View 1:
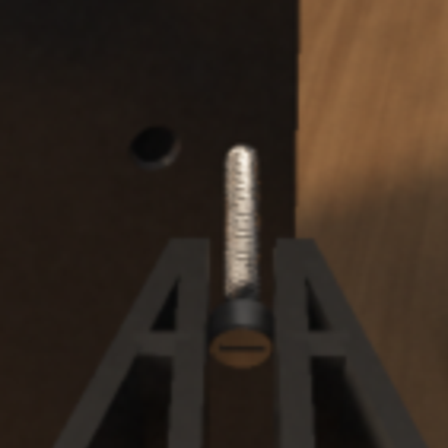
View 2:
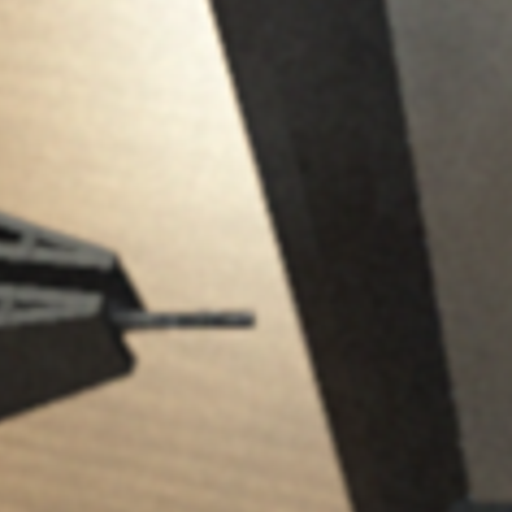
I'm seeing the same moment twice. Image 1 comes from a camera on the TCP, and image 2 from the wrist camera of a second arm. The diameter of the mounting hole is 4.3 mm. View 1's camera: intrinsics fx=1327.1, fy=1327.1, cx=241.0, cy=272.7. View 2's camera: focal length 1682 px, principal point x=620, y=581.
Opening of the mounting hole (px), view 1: x=154, y=147
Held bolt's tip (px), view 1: x=242, y=157
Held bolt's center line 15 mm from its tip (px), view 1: x=242, y=272
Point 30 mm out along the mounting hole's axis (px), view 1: x=243, y=352
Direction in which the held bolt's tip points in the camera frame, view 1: [0.00, -0.74, 0.67]
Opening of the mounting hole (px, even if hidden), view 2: x=296, y=285
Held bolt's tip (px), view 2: x=252, y=319
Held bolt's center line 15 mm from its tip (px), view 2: x=155, y=321
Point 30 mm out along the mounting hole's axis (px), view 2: x=95, y=321
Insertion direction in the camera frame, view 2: [0.98, -0.19, 0.09]
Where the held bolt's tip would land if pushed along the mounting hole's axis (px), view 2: x=299, y=311
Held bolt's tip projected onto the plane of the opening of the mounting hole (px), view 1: x=222, y=117
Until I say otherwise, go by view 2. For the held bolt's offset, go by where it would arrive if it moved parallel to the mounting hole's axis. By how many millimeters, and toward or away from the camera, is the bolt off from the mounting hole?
6 mm toward the camera.
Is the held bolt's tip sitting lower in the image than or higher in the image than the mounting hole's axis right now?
Lower
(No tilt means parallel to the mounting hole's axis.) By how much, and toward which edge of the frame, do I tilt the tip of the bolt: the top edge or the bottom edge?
9° toward the top edge
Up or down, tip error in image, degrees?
Down 9°
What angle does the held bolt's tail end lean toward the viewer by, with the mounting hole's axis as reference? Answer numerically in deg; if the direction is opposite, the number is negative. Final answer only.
-16
